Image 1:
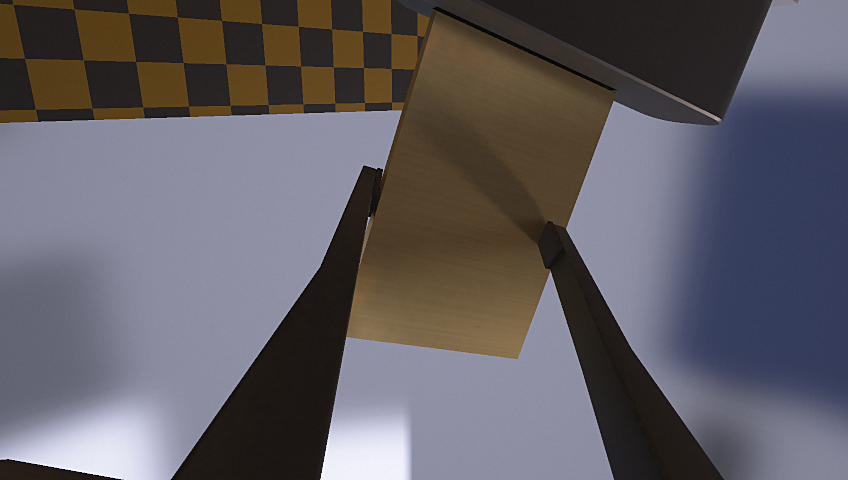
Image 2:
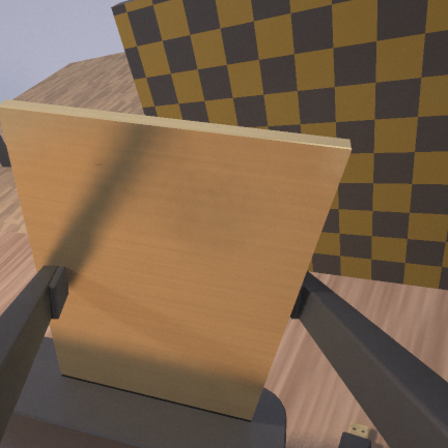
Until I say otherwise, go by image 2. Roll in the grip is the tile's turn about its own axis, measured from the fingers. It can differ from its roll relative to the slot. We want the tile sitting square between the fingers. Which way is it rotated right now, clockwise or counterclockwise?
Right now it's rotated clockwise, by 15°.
